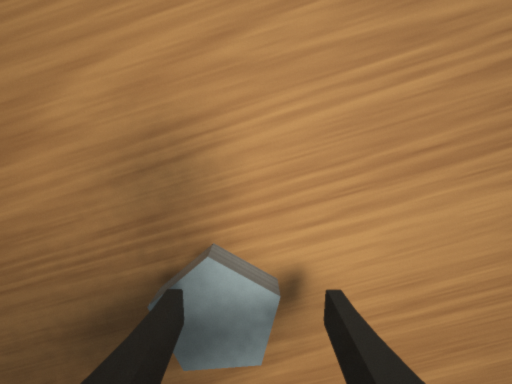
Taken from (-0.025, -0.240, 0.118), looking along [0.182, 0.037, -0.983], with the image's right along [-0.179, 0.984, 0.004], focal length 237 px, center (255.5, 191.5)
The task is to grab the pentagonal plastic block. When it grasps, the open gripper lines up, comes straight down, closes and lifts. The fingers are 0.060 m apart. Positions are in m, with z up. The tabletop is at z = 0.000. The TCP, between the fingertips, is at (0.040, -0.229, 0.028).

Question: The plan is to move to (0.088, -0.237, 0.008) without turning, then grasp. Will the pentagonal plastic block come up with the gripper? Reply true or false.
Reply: true
